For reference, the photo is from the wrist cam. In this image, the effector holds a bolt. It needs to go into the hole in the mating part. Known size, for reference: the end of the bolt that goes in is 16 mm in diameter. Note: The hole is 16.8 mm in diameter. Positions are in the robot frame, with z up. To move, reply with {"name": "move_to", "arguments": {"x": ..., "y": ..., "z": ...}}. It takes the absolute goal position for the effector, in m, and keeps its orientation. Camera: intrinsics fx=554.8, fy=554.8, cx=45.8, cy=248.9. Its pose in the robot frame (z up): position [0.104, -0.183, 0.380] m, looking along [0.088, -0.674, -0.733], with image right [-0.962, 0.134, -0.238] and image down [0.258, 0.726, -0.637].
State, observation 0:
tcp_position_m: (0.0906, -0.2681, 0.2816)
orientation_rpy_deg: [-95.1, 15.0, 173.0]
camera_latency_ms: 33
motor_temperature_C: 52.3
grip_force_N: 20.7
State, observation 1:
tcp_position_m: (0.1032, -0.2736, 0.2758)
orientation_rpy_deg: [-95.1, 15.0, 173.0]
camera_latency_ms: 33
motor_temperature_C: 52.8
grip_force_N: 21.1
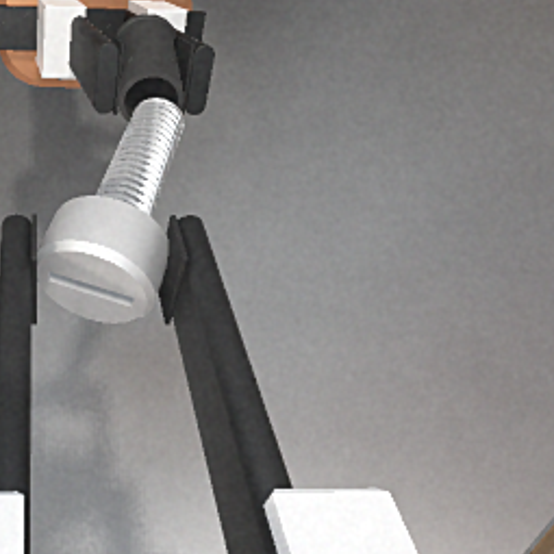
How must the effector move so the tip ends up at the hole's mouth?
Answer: {"name": "move_to", "arguments": {"x": 0.1029, "y": -0.2845, "z": 0.2749}}
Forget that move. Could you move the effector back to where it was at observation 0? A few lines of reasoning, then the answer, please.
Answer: Now at (0.1032, -0.2736, 0.2758)
Move by (-0.0126, 0.0055, 0.0058)
x: 0.1032 - 0.0126 = 0.0906
y: -0.2736 + 0.0055 = -0.2681
z: 0.2758 + 0.0058 = 0.2816
Answer: {"name": "move_to", "arguments": {"x": 0.0906, "y": -0.2681, "z": 0.2816}}
